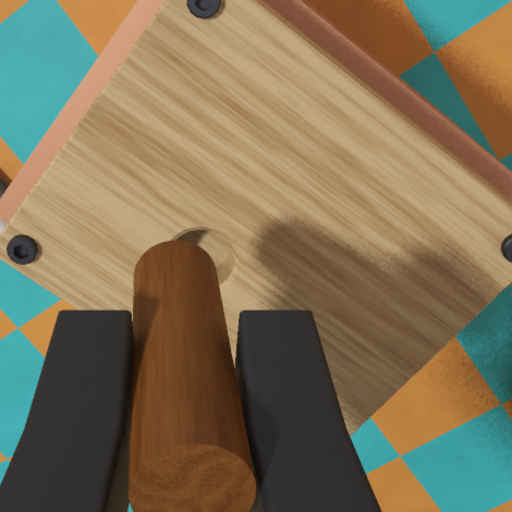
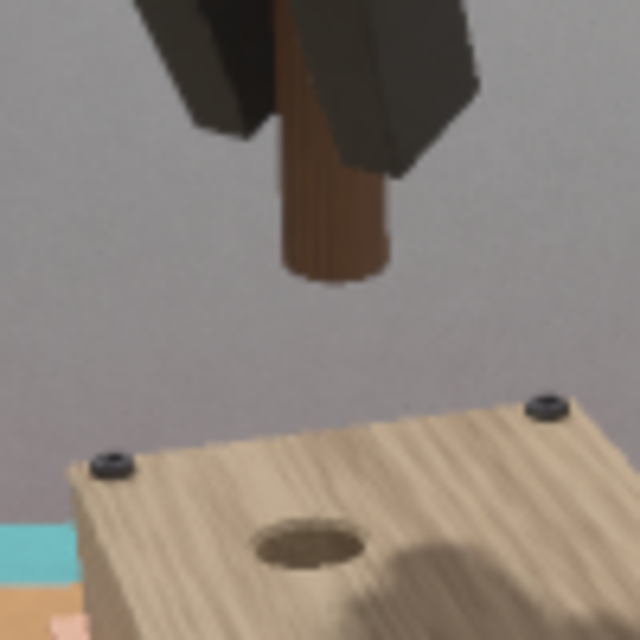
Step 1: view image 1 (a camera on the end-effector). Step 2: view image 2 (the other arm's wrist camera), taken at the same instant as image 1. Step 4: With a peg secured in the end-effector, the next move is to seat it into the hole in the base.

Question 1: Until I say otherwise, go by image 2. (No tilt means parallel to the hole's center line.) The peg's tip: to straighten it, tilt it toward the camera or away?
Toward, by 6°.
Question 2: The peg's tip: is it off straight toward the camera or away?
Away, by 6°.
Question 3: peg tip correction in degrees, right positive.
2
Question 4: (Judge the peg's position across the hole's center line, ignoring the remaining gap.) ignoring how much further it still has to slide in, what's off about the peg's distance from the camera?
it's too far
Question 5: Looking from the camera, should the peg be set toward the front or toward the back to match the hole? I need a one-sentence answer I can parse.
It should be set toward the front.
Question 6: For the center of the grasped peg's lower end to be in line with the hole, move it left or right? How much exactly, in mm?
left, 5.7 mm
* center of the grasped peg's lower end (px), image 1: [175, 277]
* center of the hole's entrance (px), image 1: [200, 262]
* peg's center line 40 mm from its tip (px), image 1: [189, 449]
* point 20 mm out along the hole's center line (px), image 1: [198, 308]
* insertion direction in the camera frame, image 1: [0.04, -0.38, 0.92]
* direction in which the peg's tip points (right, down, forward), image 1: [-0.05, -0.43, 0.90]
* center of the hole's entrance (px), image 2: [309, 542]
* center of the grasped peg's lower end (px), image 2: [336, 260]
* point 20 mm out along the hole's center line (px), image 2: [299, 396]
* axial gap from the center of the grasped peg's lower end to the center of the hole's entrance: 33.3 mm
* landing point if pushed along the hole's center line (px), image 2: [350, 502]
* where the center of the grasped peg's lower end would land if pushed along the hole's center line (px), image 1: [183, 205]
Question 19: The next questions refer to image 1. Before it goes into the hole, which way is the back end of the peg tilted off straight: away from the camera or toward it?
The back end is tilted 3° away from the camera.
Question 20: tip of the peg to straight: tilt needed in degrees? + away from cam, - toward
+3°
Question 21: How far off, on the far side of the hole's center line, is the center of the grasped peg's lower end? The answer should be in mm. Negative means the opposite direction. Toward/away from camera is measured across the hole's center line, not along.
-12.4
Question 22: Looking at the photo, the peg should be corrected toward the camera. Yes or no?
No
